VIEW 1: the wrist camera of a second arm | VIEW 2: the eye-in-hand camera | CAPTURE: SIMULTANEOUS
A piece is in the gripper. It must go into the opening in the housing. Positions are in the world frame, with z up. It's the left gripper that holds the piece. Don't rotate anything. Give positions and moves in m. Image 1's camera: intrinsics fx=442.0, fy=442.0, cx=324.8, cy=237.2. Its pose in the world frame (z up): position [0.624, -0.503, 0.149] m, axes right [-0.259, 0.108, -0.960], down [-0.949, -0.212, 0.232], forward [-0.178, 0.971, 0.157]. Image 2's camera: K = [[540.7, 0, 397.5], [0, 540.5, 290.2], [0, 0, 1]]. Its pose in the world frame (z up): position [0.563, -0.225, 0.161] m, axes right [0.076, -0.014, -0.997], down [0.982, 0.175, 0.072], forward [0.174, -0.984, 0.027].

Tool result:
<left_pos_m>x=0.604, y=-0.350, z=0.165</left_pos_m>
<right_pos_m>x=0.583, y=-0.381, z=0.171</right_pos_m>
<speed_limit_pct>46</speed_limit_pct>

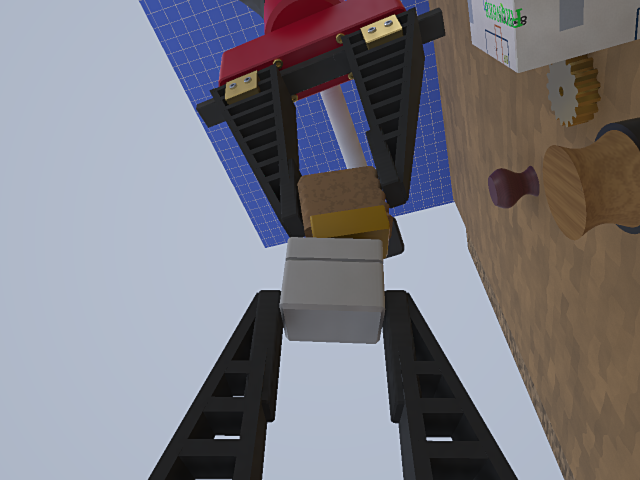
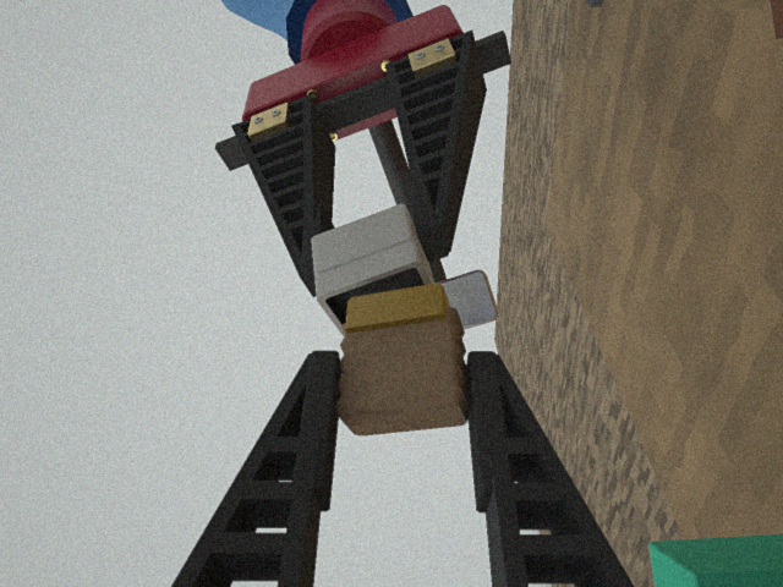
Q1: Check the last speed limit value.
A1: 46%
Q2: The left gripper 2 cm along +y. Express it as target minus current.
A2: x=0.000, y=0.020, z=0.000
